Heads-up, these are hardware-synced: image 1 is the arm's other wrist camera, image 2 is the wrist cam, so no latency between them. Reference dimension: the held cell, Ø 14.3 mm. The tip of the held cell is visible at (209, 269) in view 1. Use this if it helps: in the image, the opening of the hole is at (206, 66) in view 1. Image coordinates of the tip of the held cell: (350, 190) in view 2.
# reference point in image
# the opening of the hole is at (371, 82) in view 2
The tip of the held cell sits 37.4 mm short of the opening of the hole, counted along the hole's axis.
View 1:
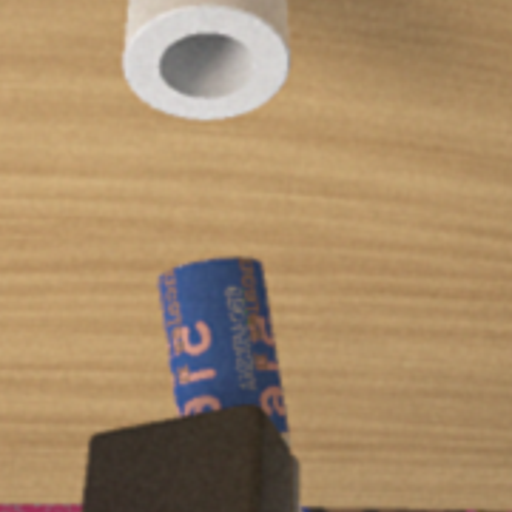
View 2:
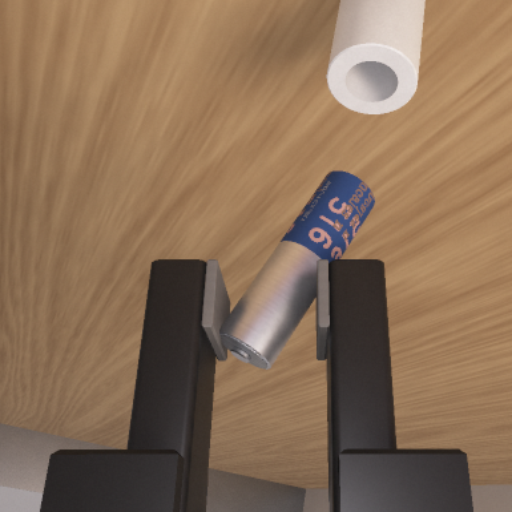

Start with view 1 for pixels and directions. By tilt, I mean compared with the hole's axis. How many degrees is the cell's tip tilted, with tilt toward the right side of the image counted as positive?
-8°

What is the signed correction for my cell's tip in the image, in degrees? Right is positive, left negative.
8°

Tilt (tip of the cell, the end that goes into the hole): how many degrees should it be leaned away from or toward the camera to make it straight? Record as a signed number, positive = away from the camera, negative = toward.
20°

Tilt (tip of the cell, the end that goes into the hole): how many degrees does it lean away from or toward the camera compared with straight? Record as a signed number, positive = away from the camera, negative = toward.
-20°

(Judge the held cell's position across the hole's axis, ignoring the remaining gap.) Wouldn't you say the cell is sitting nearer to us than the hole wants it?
No

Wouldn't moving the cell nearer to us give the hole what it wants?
Yes
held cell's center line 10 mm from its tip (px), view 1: (220, 342)
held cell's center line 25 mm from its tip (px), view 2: (300, 265)
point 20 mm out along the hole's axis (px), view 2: (363, 138)
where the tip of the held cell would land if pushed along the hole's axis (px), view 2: (366, 81)
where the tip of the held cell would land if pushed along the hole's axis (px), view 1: (210, 73)

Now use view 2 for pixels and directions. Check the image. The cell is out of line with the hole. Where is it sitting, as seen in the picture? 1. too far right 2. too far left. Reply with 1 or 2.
2

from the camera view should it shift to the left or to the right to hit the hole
to the right
